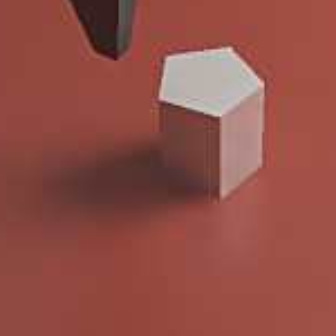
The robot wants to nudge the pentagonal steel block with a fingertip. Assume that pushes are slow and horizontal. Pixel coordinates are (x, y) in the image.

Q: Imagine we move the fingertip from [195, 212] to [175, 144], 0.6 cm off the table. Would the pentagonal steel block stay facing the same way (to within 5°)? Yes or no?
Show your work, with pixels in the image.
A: In the image, it goes mostly up.
The center of mass is at [208, 122]. Projected to the push's height, it's at [208, 150].
The push's line passes left of the center of mass.
Pushing up, left of the center of mass, turns it clockwise.
Answer: No
